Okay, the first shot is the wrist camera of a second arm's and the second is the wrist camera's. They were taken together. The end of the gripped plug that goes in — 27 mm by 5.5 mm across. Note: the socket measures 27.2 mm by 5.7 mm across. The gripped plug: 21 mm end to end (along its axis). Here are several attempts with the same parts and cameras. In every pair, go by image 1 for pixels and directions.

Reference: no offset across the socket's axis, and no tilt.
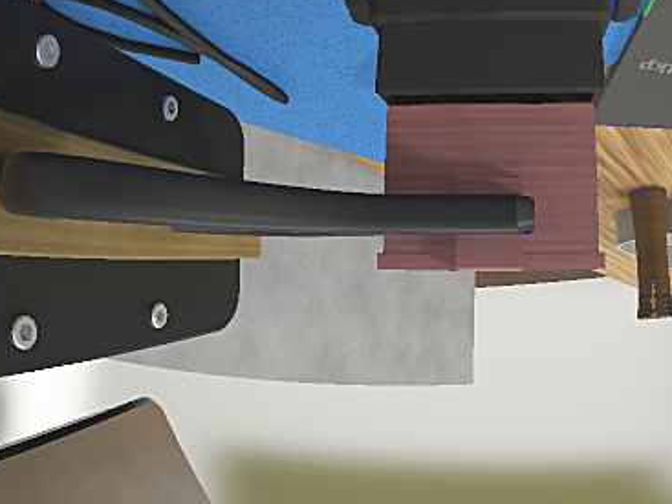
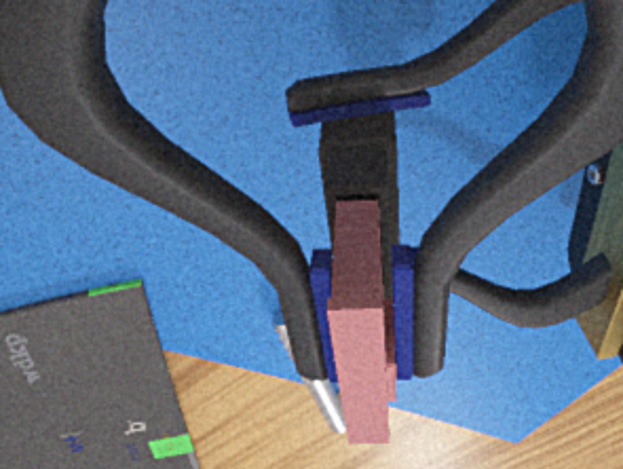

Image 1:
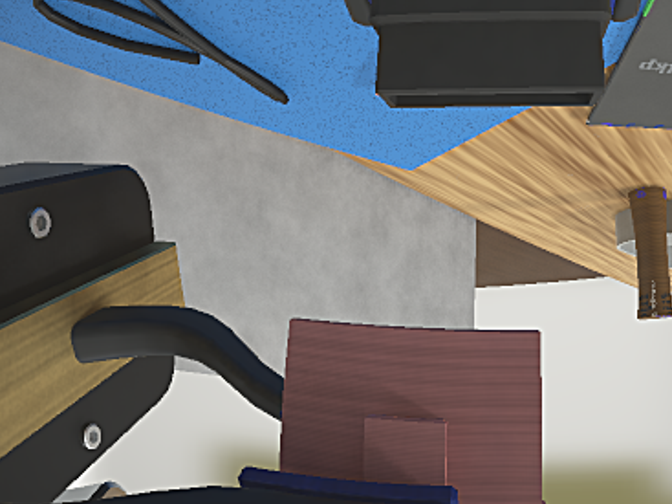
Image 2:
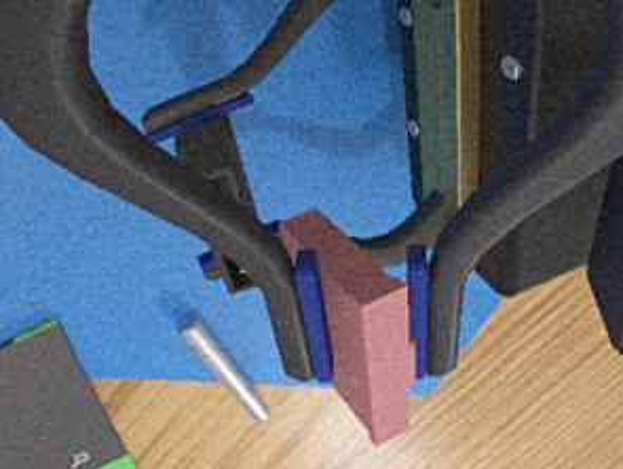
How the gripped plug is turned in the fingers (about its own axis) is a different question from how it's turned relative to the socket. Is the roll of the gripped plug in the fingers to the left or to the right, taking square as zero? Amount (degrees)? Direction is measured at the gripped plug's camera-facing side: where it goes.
1 degree left
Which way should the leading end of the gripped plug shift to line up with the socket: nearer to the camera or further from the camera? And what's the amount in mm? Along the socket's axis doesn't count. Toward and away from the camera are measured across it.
10 mm further
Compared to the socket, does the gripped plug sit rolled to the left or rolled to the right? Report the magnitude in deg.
3 degrees right

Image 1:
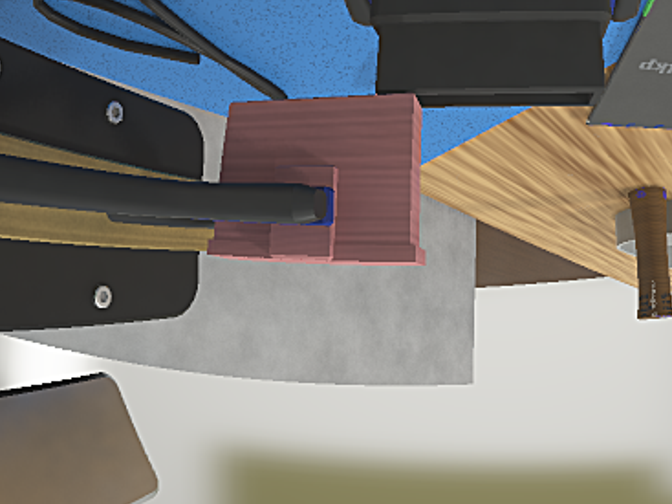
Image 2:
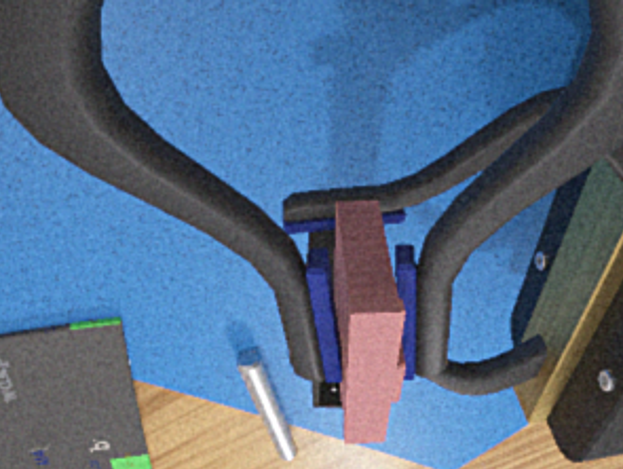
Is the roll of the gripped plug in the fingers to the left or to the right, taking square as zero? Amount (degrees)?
6 degrees right
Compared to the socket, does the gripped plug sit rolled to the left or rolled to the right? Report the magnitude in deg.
1 degree left
